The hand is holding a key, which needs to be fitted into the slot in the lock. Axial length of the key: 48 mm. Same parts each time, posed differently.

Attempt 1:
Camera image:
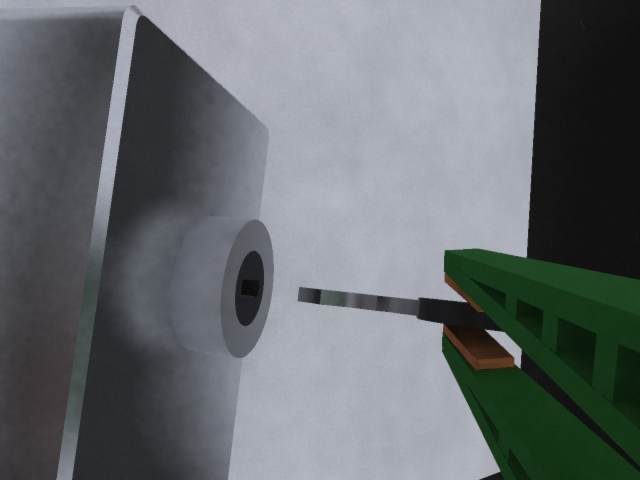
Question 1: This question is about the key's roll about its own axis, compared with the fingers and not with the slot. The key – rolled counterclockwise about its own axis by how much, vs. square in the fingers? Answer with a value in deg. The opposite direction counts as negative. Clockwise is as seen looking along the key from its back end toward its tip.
-19
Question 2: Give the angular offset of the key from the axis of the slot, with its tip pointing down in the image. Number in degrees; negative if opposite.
0

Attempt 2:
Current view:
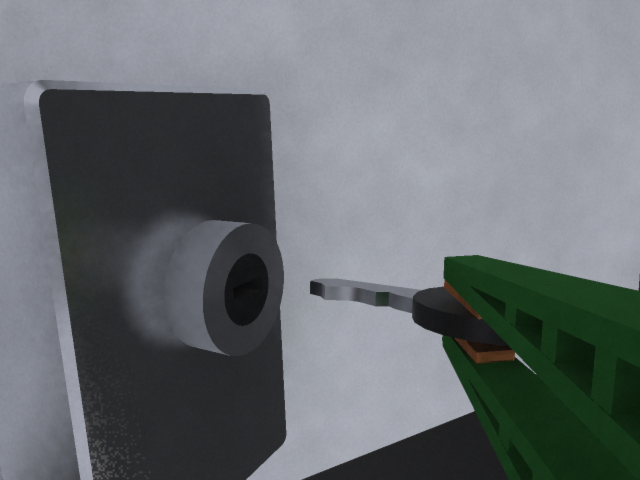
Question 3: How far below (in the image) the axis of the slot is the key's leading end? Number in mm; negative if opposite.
-2.6
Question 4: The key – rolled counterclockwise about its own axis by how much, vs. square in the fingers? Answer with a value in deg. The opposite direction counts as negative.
-8
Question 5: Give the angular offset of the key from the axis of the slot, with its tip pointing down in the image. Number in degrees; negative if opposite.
0

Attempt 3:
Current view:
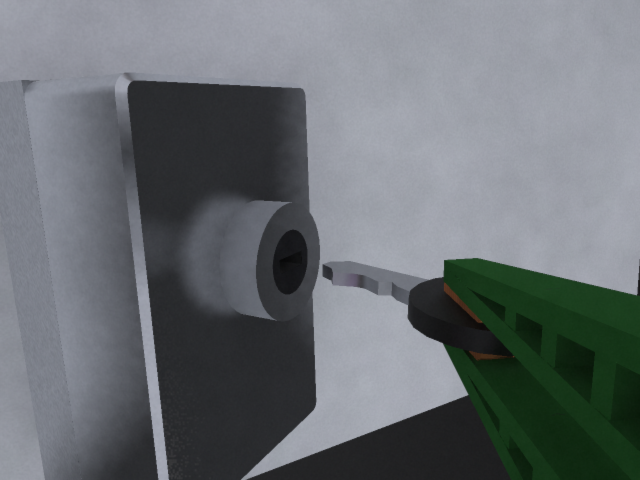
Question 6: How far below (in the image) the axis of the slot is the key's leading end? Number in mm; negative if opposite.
0.5
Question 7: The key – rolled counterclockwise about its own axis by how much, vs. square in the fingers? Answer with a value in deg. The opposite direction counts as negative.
0
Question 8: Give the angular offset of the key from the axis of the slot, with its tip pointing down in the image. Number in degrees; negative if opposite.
-6
